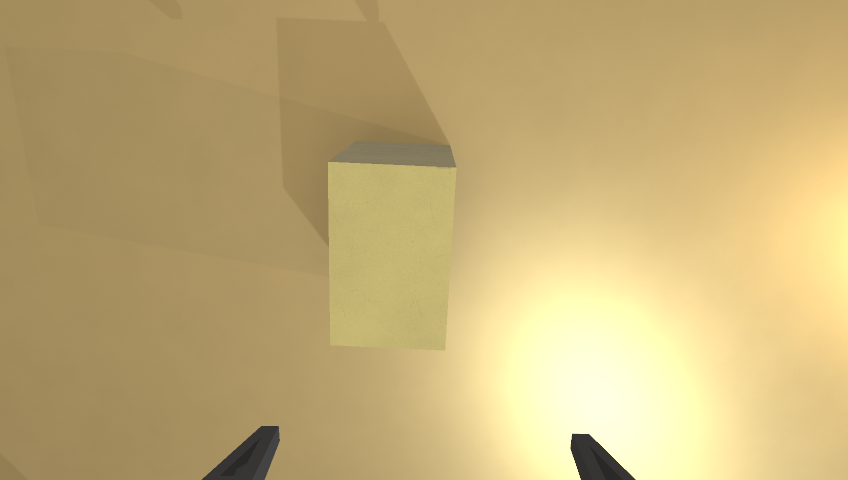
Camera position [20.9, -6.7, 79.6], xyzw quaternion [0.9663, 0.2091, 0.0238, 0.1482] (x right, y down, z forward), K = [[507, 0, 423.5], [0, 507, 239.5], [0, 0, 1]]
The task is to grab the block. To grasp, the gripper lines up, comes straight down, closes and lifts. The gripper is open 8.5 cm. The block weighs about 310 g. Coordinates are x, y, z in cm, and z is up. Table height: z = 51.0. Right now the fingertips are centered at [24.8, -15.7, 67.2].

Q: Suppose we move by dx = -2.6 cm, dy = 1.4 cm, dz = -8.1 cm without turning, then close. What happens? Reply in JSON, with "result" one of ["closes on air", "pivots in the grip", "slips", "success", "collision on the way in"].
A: {"result": "closes on air"}

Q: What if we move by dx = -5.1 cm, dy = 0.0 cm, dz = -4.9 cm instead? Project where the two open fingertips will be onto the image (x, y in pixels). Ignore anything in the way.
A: [187, 298] and [415, 303]
